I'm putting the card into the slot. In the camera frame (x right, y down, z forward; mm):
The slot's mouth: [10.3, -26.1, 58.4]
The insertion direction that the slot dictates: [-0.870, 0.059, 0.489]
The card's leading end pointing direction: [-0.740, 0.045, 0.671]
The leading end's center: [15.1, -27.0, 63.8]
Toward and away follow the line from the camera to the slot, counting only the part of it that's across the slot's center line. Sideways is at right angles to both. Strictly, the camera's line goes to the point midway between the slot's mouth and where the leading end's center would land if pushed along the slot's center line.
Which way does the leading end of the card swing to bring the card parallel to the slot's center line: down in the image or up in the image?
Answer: Up
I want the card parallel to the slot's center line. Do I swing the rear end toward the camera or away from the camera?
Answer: Away
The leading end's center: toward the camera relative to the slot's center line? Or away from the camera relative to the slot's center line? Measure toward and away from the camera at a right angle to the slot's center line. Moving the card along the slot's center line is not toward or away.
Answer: Away
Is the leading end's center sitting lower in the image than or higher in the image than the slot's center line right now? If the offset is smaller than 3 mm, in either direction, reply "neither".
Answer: neither
